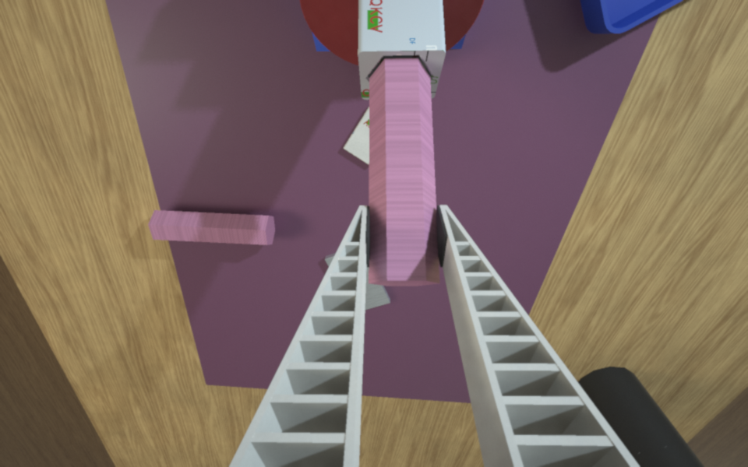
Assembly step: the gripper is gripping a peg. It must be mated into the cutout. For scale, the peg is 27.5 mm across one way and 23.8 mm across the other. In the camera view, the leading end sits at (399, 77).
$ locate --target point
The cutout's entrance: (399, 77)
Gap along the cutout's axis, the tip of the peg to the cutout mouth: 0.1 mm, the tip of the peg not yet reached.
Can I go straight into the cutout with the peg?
Yes. It's lined up and straight, so guide it straight in.
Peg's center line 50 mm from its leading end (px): (402, 181)
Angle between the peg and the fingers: 39 degrees
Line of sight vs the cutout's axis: 52 degrees
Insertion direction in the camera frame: [0.00, -0.97, 0.24]
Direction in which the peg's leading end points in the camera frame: [0.00, -0.97, 0.24]
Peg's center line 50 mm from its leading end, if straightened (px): (402, 181)
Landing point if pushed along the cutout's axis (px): (399, 77)
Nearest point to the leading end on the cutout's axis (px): (399, 77)
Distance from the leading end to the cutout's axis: 0.0 mm
